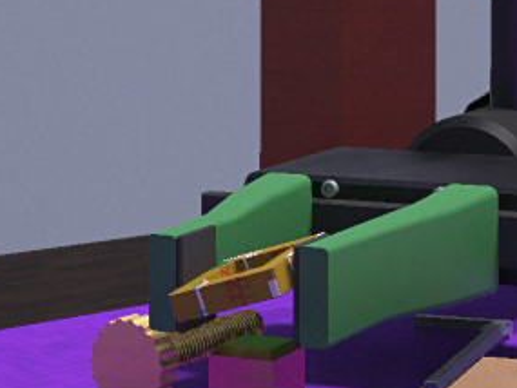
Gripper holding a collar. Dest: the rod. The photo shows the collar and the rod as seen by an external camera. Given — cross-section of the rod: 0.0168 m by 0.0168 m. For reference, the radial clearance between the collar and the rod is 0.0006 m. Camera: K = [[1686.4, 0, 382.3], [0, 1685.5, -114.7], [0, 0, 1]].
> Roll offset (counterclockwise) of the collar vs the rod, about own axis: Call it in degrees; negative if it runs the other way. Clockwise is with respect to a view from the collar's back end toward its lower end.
-1
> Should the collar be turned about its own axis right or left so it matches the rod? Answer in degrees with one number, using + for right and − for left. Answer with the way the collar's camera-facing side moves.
1
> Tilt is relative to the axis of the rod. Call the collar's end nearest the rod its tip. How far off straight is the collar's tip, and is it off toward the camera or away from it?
2°, toward the camera
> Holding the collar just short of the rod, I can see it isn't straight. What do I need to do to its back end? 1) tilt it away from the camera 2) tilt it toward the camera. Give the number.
2
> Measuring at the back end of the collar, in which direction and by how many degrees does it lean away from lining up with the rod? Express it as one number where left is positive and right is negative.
+19°
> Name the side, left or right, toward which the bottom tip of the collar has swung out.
right
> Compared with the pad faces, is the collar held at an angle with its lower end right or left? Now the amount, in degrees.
17 deg right
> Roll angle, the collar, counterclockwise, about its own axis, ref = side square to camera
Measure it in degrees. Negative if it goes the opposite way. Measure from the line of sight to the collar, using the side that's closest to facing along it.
-32
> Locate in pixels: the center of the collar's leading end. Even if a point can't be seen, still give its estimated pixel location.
[256, 290]
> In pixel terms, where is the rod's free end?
[257, 341]
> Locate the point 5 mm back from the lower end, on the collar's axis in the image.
[250, 270]
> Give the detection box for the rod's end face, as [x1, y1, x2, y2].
[220, 334, 293, 350]
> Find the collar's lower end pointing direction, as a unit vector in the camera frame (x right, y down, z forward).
[0.32, 0.95, -0.04]
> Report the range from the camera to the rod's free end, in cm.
41.4 cm
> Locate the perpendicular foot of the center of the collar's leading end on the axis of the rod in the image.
[257, 290]
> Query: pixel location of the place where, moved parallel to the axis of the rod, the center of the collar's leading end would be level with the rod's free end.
[256, 342]
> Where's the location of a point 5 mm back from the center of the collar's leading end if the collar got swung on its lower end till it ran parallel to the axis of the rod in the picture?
[257, 269]
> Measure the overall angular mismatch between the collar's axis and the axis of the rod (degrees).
19
